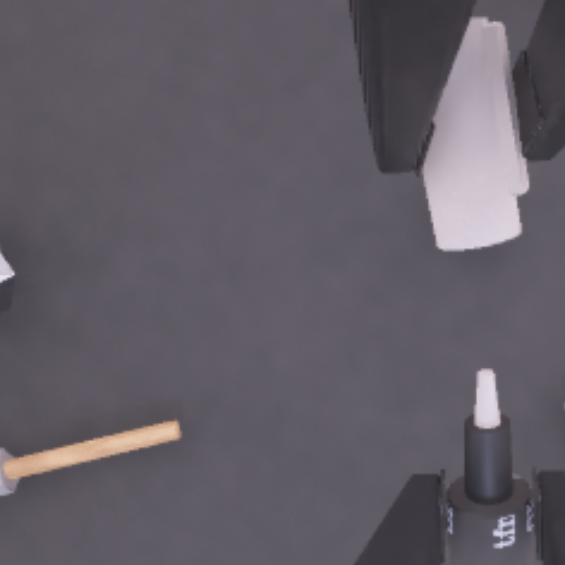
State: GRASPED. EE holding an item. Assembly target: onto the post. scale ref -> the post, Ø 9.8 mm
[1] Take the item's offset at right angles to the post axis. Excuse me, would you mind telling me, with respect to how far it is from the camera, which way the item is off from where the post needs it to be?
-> Too near the camera
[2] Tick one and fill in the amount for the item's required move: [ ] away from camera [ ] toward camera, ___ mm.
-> Away from camera, 1.7 mm
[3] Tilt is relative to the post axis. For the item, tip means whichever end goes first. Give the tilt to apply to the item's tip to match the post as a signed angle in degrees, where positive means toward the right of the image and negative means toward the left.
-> -9°
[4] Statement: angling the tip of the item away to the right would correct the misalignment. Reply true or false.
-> false
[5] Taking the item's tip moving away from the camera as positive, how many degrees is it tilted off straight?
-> -4°
